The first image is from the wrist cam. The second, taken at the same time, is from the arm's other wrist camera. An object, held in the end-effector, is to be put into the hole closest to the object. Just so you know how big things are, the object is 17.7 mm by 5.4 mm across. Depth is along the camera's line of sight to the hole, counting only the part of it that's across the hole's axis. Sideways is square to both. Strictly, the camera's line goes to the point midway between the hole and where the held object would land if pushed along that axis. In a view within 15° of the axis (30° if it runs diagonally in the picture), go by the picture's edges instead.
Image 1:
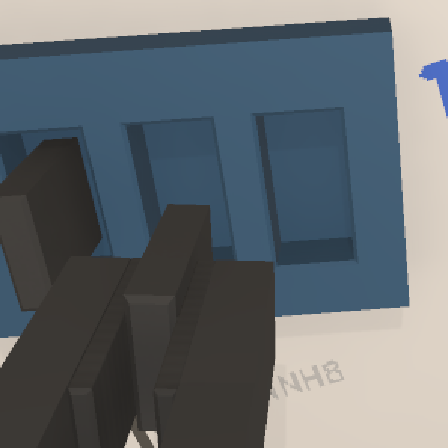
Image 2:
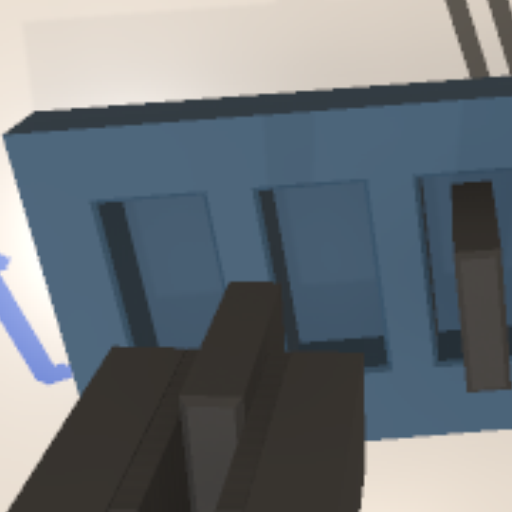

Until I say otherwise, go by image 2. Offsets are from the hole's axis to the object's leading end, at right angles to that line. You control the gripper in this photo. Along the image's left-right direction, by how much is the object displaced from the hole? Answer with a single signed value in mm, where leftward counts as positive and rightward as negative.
+5.0 mm
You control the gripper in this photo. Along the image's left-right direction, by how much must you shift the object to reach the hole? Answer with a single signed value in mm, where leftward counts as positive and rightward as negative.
-5.0 mm
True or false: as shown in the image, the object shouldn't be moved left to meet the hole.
True
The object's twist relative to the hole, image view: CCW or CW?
CW
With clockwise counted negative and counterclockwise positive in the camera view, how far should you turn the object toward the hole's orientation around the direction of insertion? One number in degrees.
+7°
